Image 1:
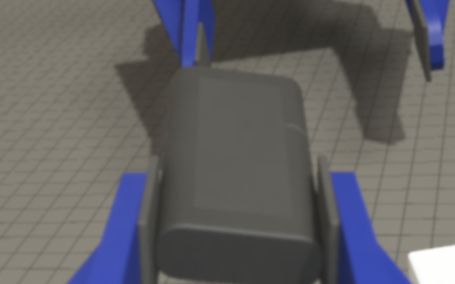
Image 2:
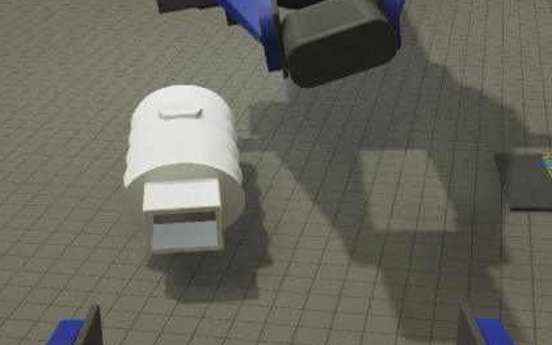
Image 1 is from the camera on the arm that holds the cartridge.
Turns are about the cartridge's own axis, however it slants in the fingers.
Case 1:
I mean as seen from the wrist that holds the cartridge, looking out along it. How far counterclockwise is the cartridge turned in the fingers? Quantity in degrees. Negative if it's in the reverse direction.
-8
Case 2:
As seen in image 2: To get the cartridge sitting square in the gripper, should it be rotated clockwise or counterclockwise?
clockwise
